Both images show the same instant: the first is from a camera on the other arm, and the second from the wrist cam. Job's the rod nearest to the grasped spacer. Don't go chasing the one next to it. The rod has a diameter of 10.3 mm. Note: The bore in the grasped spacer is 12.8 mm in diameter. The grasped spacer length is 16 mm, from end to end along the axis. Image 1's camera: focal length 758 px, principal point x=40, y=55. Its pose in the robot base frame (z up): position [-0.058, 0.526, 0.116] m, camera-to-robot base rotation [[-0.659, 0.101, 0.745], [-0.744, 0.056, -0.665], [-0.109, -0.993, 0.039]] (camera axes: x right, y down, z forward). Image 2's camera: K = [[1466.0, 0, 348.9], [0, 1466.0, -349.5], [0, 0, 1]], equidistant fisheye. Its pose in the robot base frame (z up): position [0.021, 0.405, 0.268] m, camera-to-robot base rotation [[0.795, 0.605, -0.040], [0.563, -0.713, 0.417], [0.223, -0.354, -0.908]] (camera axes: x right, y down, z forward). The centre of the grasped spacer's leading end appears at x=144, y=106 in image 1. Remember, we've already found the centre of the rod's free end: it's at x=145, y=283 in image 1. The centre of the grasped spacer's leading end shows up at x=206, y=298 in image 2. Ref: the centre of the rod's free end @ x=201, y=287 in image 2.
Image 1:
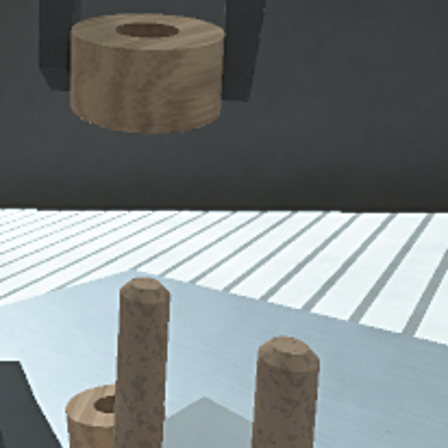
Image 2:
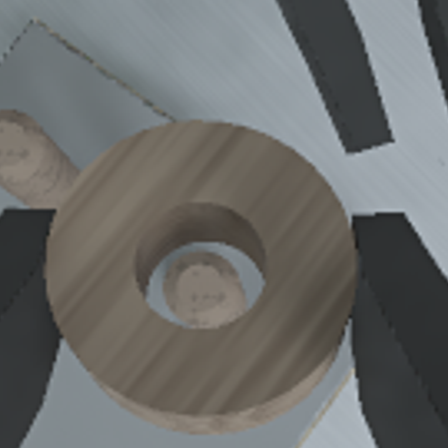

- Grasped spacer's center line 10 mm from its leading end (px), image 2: x=203, y=278
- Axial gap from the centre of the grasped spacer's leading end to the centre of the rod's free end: 36 mm
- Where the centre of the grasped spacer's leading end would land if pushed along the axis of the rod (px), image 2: x=218, y=312
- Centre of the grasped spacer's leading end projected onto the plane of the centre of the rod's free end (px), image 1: x=136, y=275
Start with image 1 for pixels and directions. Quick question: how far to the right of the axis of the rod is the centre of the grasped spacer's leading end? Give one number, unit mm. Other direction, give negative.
-2
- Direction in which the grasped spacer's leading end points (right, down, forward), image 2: [-0.05, 0.60, 0.79]
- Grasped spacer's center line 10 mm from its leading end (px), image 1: x=146, y=59
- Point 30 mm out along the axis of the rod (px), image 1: x=152, y=139
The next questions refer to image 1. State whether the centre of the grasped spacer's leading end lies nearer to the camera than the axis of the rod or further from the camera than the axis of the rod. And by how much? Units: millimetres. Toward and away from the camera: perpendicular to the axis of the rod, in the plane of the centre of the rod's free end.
3 mm further
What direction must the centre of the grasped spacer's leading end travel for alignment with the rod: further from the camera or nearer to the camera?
Nearer
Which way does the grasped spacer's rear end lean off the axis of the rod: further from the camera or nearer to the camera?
Nearer
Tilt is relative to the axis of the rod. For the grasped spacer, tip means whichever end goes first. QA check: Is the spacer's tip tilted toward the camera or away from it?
The tip is tilted 9° away from the camera.
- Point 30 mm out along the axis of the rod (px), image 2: x=188, y=272
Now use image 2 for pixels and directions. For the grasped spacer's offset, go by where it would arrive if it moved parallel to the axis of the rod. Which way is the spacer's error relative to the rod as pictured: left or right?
Right
